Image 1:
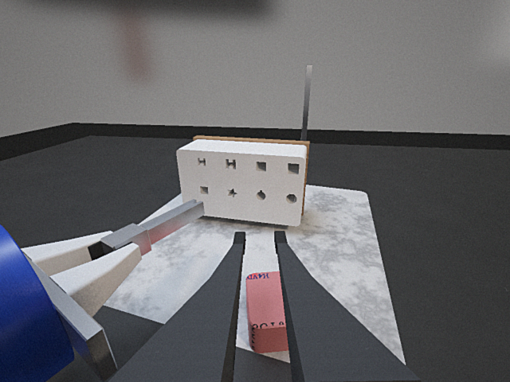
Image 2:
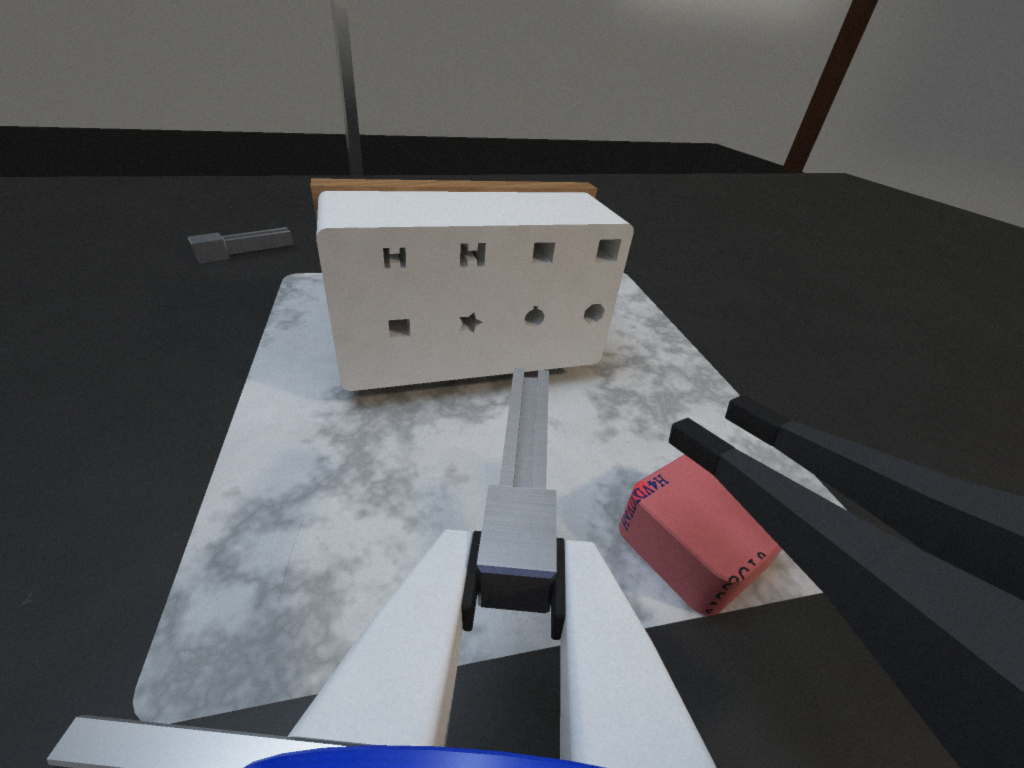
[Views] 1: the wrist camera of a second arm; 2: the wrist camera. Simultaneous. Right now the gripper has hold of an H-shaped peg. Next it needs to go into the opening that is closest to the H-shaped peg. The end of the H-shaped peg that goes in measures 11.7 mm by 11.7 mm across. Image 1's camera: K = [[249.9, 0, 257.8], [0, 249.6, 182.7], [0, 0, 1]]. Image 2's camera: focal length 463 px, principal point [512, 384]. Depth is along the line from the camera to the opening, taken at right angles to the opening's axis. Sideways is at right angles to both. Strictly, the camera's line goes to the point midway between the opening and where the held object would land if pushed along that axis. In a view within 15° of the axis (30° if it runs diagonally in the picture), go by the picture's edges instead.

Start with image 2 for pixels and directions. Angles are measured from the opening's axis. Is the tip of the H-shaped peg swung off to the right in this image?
Yes.
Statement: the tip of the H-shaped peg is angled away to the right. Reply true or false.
true
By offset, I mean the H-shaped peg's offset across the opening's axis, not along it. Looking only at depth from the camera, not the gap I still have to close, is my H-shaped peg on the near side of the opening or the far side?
It's on the far side.
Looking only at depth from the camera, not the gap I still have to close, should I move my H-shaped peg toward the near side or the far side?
Toward the near side.
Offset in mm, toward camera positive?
-7.8 mm
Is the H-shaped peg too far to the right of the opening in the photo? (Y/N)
N
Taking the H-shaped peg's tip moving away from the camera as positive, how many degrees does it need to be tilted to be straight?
-11.1°
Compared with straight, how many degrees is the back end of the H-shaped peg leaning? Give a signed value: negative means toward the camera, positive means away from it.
-11.1°
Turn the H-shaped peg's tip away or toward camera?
toward
